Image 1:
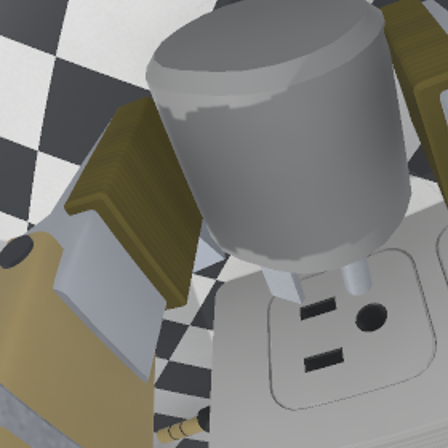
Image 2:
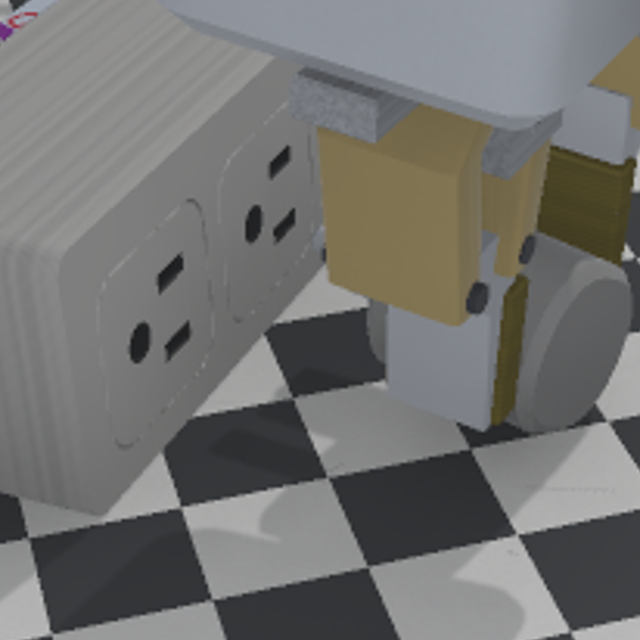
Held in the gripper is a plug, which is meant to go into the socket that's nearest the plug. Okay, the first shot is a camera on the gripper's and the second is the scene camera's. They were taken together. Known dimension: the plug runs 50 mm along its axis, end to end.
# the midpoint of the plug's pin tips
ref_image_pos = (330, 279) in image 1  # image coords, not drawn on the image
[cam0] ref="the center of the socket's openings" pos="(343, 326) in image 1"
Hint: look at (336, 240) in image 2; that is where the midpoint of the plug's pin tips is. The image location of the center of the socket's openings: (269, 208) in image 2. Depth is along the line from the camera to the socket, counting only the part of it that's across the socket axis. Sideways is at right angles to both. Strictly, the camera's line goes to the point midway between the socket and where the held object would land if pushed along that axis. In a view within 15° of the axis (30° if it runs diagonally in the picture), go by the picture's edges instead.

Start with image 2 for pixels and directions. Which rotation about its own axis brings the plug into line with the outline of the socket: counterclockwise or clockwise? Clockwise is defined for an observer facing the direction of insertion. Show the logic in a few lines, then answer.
Across its tip, its midline runs from (321, 280) to (351, 201)
Matched to the socket, that would run from (335, 275) to (337, 205)
So it's rolled about 32° clockwise
=> counterclockwise
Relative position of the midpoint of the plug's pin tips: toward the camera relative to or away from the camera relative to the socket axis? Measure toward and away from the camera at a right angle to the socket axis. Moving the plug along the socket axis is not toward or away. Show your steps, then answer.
Image 2: tip at (336, 240), socket at (269, 208)
Image 1: tip at (330, 279), socket at (343, 326)
Let g be the gap along the axis, d the offset away from image 2's camera, and s the offset downward in image 2
s ≈ 3.3 mm
In image 2 it looks 12.0 mm out along the axis: 0.91 g + 0.42 d = 12.0
In image 1 it looks 3.8 mm across the axis (right is positive): -0.5 d + 0.86 s = 3.8
Solving: g = 14.1 mm, d = -1.9 mm
=> toward
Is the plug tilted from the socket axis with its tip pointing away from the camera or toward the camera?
away
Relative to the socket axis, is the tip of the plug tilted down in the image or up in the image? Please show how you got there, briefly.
Tip at (336, 240)
30 mm back along its center line: (482, 307)
If it were straight, that would be at (502, 272)
The difference has a component of 37.7 px down in the image
At about 6.14 px/mm, that's 37.7 / 6.14 = 6.1 mm
Its back end leans asin(6.1 / 30) = 12° that way, so its tip points up in the image
=> up
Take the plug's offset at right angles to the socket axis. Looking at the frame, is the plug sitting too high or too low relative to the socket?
Too low
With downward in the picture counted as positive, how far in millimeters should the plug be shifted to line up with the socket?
-3.3 mm
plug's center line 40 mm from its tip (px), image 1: (275, 89)
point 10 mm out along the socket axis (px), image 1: (323, 303)
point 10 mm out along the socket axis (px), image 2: (322, 218)
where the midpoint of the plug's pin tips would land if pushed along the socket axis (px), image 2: (261, 226)
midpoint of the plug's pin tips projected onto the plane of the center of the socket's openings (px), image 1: (358, 314)
